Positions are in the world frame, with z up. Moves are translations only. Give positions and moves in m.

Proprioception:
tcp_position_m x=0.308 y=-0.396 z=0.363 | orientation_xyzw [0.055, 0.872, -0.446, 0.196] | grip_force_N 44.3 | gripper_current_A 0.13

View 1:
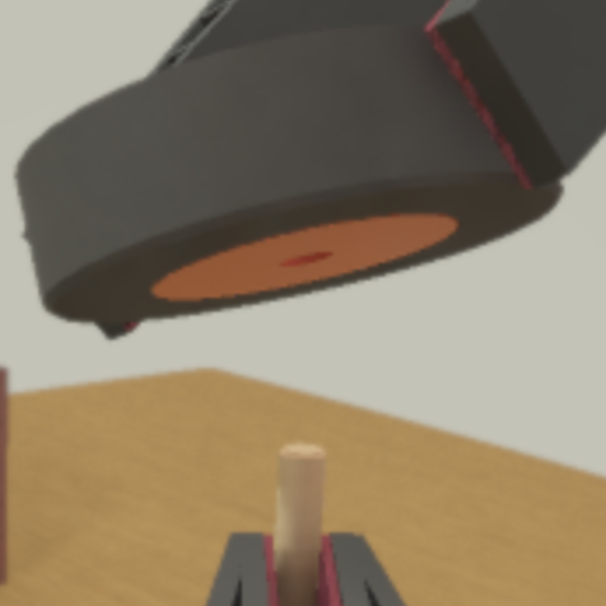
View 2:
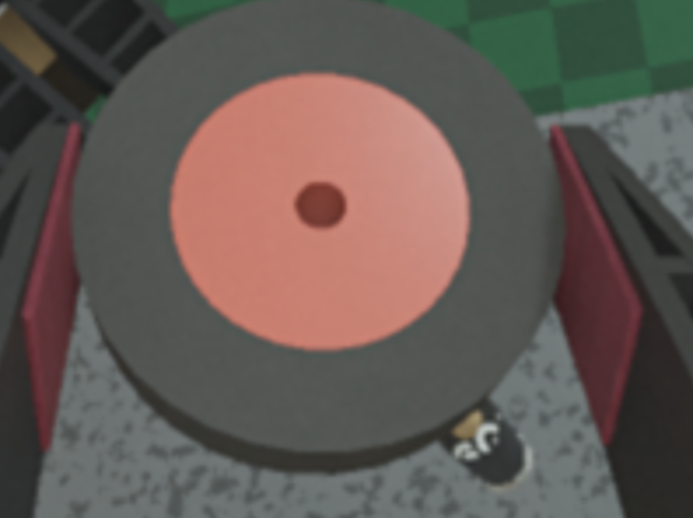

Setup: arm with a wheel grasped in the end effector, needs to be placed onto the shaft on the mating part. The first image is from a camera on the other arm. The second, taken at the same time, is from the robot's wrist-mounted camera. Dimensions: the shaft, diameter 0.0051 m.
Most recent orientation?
[0.055, 0.872, -0.446, 0.196]

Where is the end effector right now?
x=0.308 y=-0.396 z=0.363
